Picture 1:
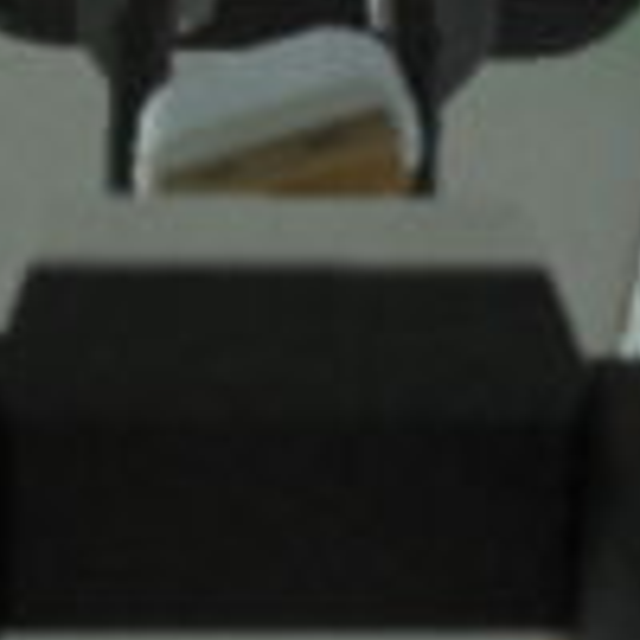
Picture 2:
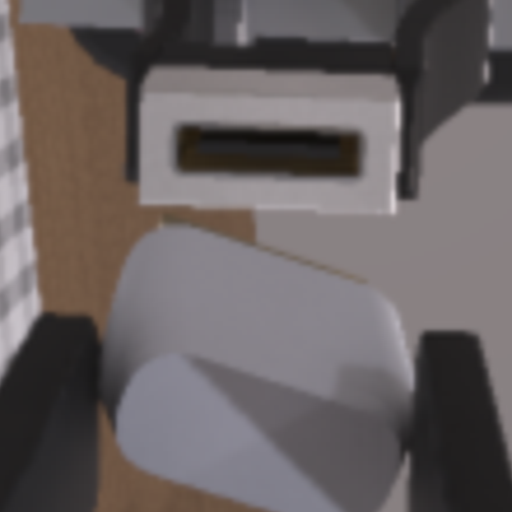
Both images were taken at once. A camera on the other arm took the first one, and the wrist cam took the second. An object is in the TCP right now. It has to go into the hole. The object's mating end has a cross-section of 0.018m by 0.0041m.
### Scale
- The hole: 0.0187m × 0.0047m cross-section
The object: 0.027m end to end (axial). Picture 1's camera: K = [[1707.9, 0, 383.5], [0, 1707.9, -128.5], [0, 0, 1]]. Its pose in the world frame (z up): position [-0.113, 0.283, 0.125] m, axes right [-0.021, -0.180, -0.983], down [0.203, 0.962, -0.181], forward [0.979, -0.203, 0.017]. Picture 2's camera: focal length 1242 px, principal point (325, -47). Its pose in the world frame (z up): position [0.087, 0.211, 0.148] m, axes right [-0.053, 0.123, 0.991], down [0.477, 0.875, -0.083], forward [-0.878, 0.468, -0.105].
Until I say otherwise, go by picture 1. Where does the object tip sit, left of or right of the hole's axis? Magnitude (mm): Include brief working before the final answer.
Leading end at (284, 202), hole at (287, 297)
Gap along the axis ≈ 23.2 mm
Pushed straight in, it lands at (285, 344)
Its miss has a component of 3.1 px left
Scale that way ≈ 17.64 px/mm
Offset = 3.1 / 17.64 = 0.2 mm
Final answer: 0.2 mm left
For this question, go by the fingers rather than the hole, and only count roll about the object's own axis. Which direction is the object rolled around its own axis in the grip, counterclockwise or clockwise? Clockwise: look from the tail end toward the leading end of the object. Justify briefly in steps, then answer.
Across its leading end, its midline runs from (161, 240) to (407, 164)
Square in the fingers, that would run from (155, 202) to (411, 202)
So it's rolled about 18° clockwise
Final answer: clockwise
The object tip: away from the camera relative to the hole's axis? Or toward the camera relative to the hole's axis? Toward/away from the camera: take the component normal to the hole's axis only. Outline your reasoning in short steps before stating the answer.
Picture 1: leading end at (284, 202), hole at (287, 297)
Picture 2: leading end at (258, 267), hole at (268, 152)
Let g be the gap along the axis, d the offset away from picture 1's camera, and s the offset to the right in picture 1
s ≈ -0.2 mm
In picture 1 it looks 6.5 mm out along the axis: 0.39 g - 0.92 d = 6.5
In picture 2 it looks 9.5 mm out along the axis: 0.29 g + 0.96 d + 0.04 s = 9.5
Solving: g = 23.4 mm, d = 2.8 mm
Final answer: away
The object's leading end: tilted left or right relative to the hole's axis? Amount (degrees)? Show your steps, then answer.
Leading end at (284, 202)
20 mm back along its center line: (273, 116)
If it were straight, that would be at (284, 117)
The difference has a component of 11.0 px left
At about 12.25 px/mm, that's 11.0 / 12.25 = 0.9 mm
Its tail end leans asin(0.9 / 20) = 3° that way, so its leading end points right
Final answer: 3° right
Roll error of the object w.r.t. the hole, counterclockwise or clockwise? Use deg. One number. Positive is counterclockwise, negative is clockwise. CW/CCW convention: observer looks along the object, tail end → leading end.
-18
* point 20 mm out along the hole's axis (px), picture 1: (287, 178)
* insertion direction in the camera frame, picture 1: [0.06, 0.16, -0.99]
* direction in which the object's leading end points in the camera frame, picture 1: [0.10, 0.16, -0.98]
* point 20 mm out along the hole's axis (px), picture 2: (260, 221)
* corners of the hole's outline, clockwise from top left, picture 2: (176, 125), (362, 133), (359, 178), (175, 171)
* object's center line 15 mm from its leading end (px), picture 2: (259, 350)
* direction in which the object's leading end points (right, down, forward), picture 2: [-0.06, -0.14, 0.99]
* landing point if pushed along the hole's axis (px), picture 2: (268, 179)
